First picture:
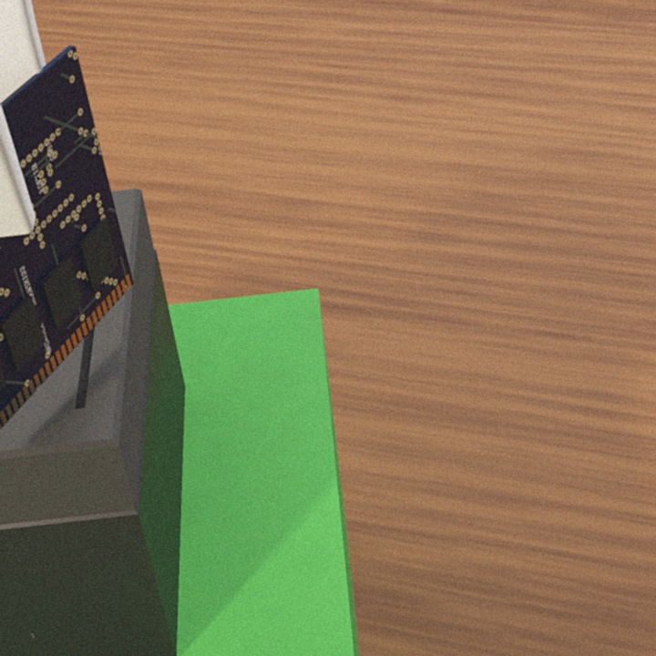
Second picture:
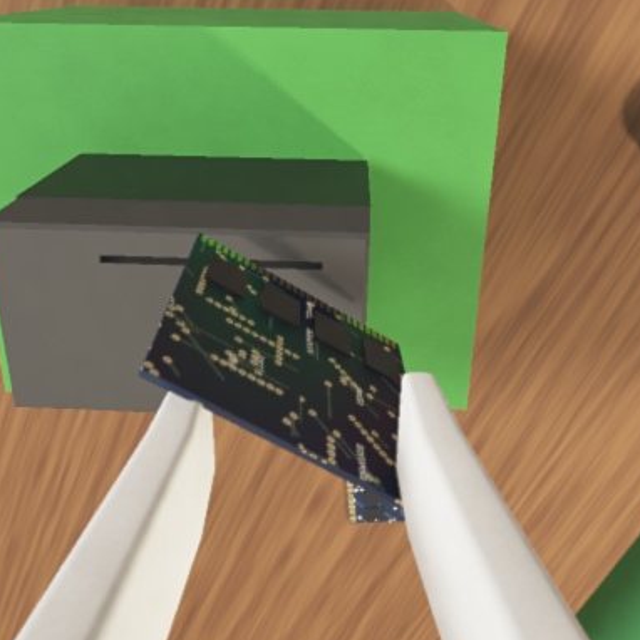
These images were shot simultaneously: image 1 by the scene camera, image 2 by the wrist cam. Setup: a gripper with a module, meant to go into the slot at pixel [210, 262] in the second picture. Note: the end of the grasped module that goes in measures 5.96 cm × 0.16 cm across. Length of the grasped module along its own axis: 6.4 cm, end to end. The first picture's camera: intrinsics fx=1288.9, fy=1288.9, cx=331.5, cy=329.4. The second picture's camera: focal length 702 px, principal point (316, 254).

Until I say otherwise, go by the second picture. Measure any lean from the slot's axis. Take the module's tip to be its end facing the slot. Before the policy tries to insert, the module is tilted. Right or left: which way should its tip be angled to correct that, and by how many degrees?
Right, 3 degrees

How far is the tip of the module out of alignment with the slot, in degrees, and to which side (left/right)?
3 degrees, left

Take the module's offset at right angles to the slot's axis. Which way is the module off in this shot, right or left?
It's off to the right.

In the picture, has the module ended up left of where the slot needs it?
No

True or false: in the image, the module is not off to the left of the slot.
True

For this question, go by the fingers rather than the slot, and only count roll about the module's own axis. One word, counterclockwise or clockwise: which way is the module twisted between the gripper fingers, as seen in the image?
clockwise

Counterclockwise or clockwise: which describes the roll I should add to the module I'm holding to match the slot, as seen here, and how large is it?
Counterclockwise, 31°.

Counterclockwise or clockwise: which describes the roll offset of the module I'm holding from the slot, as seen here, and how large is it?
Clockwise, 31°.
